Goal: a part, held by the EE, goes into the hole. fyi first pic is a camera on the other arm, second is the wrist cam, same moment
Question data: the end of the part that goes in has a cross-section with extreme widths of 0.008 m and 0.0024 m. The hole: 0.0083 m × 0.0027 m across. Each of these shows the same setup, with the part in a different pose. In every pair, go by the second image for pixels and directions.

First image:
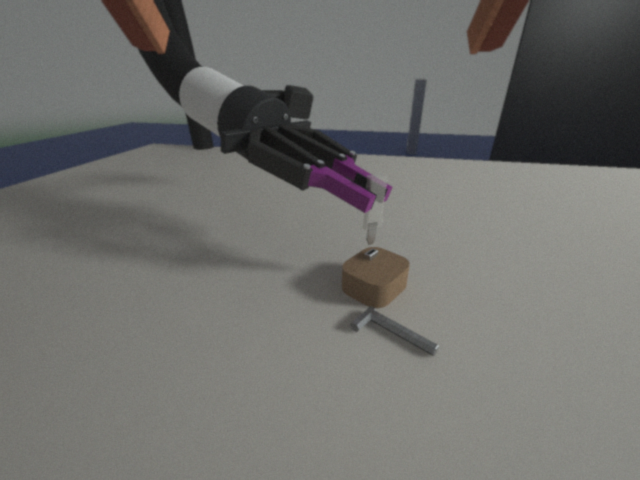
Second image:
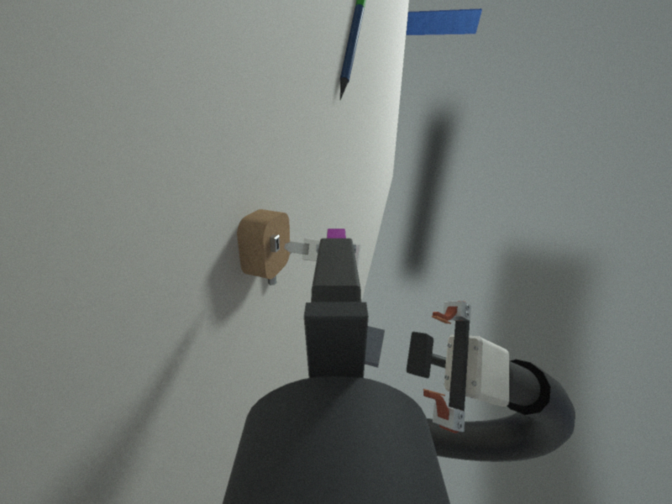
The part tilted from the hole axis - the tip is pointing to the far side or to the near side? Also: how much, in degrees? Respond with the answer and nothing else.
far side, 1.1°
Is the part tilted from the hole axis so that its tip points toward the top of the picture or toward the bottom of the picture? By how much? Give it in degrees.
down, 2.3°
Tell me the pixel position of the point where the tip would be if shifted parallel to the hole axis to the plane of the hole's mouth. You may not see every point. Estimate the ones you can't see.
[276, 244]
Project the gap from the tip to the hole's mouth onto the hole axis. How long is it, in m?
0.0064 m

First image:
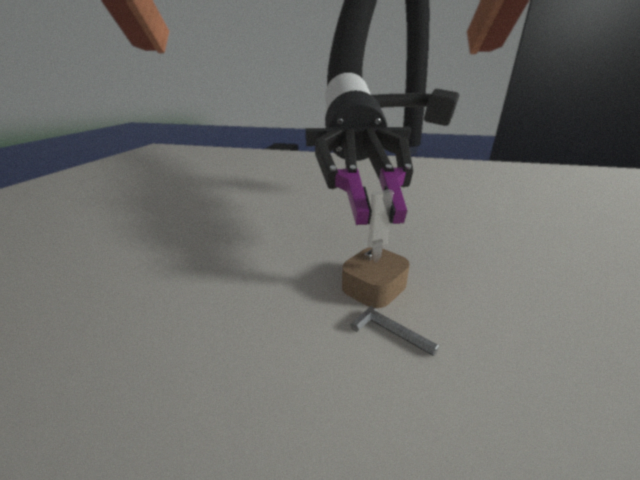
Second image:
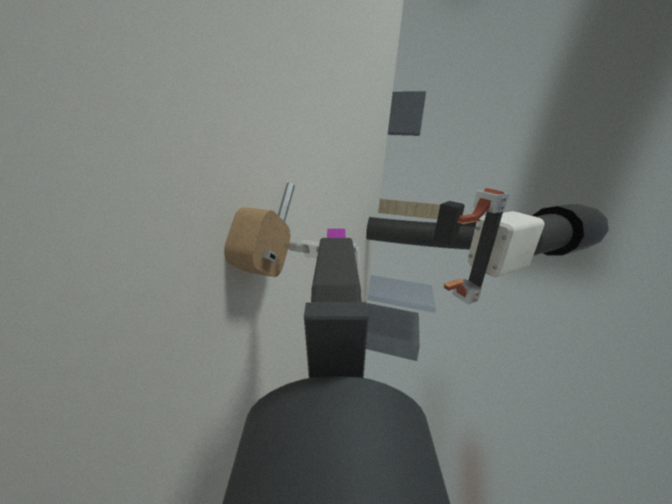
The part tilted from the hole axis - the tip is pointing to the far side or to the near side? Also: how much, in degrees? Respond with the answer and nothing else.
0.0°
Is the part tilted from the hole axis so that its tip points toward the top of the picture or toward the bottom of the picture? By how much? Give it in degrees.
down, 0.3°
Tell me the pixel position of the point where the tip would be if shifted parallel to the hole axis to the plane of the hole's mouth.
[283, 245]
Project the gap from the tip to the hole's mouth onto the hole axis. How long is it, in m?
0.0010 m
